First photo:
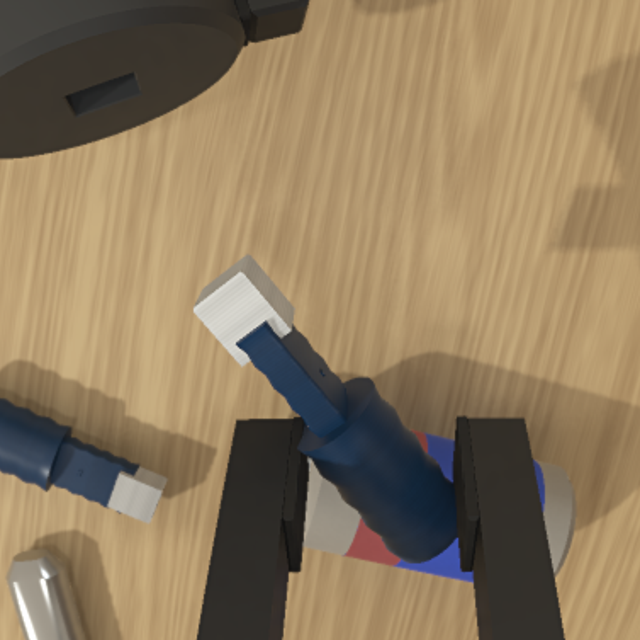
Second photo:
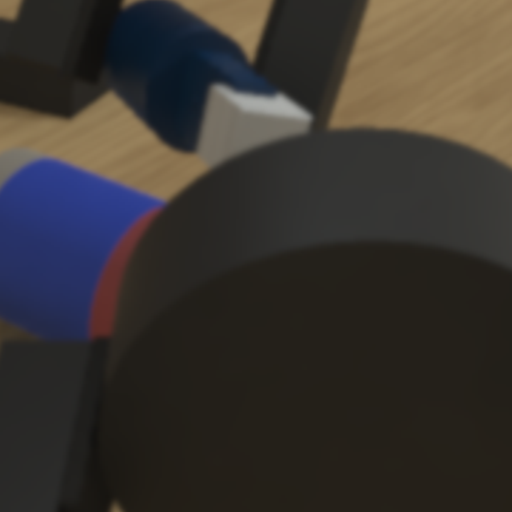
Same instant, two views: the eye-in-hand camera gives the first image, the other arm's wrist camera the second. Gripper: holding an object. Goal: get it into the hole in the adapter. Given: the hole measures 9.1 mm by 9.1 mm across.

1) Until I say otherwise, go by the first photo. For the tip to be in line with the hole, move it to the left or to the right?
Left

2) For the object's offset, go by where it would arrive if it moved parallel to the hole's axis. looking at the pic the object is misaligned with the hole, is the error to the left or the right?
to the right

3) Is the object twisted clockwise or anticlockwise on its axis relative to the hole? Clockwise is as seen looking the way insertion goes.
Anticlockwise

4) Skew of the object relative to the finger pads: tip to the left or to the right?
Left

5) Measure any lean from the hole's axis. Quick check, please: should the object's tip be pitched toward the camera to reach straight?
No

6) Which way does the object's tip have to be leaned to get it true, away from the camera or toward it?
Away

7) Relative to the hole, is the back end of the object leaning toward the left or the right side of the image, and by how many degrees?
Toward the right side, 22 degrees

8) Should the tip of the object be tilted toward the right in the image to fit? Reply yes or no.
yes
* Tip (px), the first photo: (220, 280)
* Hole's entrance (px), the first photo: (104, 95)
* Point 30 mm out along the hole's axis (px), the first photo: (172, 311)
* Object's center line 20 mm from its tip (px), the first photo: (318, 394)
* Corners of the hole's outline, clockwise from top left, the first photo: (64, 97), (134, 72), (140, 94), (76, 117)
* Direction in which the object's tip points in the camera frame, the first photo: [-0.60, -0.69, -0.41]
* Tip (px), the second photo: (269, 150)
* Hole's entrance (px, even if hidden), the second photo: (344, 328)
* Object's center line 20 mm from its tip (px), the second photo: (208, 99)
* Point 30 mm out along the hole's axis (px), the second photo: (336, 141)
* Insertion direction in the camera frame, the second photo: [0.02, 0.69, -0.73]
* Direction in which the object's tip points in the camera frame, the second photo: [0.39, 0.45, -0.80]
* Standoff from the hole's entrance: 28 mm
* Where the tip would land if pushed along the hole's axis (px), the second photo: (263, 328)
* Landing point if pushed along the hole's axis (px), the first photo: (155, 77)

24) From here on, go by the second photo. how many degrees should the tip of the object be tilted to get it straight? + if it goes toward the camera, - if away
-14°

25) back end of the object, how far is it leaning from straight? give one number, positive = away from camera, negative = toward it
+14°
